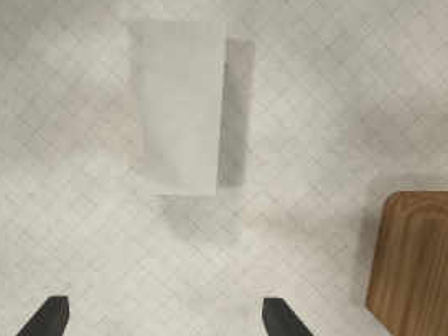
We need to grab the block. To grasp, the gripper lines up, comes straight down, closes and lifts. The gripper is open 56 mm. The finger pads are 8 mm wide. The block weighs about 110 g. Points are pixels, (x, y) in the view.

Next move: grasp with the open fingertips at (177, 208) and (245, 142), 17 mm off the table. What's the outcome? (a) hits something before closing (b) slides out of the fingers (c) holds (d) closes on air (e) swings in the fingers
b
